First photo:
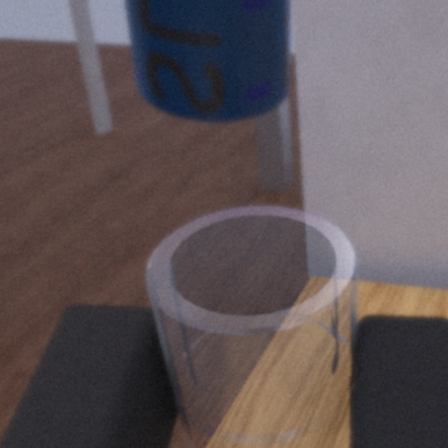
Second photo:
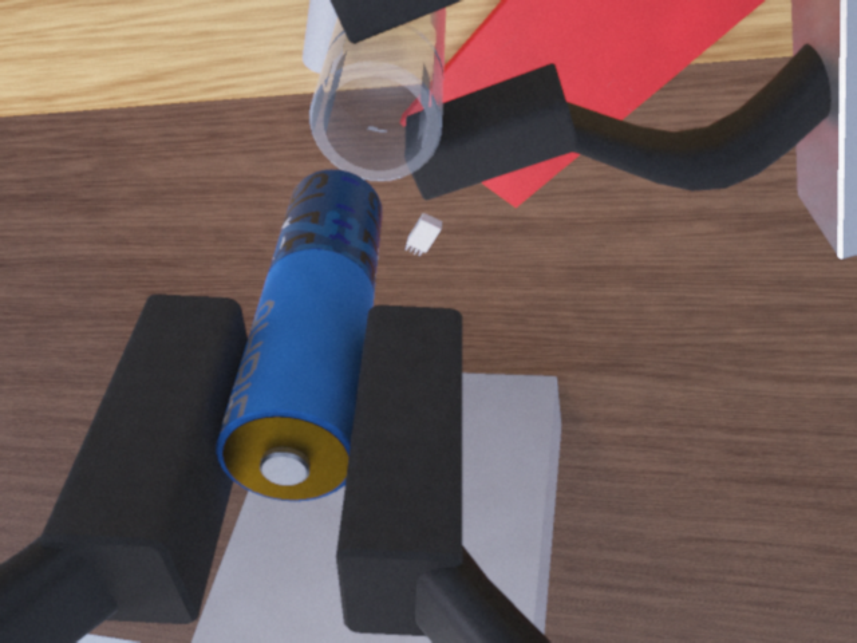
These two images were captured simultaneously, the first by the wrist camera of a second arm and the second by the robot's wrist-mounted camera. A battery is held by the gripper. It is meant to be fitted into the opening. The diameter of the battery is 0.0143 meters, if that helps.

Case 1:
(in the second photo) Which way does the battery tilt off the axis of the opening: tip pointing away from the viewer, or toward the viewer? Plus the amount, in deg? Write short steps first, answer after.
Tip at [336, 209]
50 mm back along its center line: [286, 461]
If it were straight, that would be at [279, 490]
The difference has a component of 27.6 px toward the viewer
At about 5.19 px/mm, that's 27.6 / 5.19 = 5.3 mm
Its tail end leans asin(5.3 / 50) = 6° that way, so its tip points away from the viewer
Final answer: away, 6°
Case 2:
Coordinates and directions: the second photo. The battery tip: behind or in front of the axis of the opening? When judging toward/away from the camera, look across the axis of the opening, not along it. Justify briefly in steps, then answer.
The second photo: tip at [336, 209], opening at [375, 126]
The first photo: tip at [214, 86], opening at [253, 261]
Let g be the gap along the axis, d the offset away from the second photo's camera, and s the offset to the right in the second photo
s ≈ -3.6 mm
In the second photo it looks 13.5 mm out along the axis: 0.51 g + 0.86 d + 0.02 s = 13.5
In the first photo it looks 17.0 mm out along the axis: 0.8 g + 0.44 d - 0.41 s = 17.0
Solving: g = 15.9 mm, d = 6.3 mm
Final answer: behind
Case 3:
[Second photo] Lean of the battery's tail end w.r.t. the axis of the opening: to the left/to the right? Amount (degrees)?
0°
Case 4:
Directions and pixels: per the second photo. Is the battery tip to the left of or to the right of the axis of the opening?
left
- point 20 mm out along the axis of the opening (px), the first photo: [231, 74]
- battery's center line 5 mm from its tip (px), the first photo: [211, 35]
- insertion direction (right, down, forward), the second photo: [0.04, -0.71, 0.70]
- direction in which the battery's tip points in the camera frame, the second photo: [0.01, -0.64, 0.77]
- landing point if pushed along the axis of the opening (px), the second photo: [348, 154]
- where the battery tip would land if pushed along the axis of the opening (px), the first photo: [233, 224]
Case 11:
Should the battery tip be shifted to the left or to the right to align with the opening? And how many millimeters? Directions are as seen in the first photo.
right, 1.6 mm
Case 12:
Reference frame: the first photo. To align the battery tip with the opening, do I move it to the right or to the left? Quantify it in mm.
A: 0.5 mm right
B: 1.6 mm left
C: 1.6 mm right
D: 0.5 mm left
C
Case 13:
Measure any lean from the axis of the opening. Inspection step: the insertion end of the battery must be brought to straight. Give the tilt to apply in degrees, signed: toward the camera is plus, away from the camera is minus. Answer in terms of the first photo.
5°
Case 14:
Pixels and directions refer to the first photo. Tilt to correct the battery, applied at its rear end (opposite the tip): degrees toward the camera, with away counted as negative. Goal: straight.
-5°
